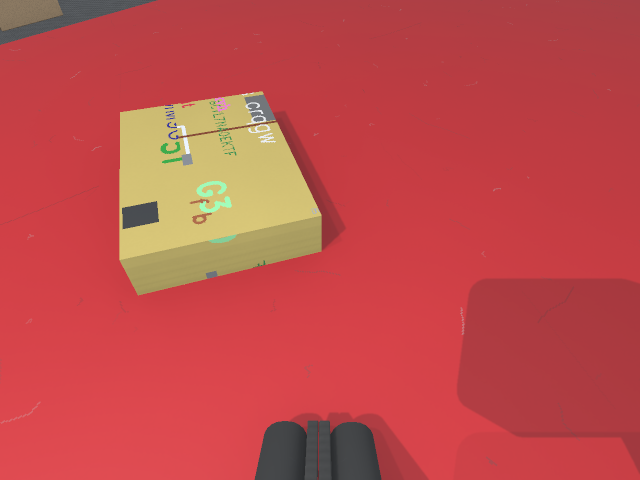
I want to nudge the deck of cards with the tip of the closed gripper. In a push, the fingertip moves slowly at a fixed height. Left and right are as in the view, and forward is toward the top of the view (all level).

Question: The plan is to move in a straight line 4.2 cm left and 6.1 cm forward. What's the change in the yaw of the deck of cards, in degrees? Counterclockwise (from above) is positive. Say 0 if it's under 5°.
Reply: -12
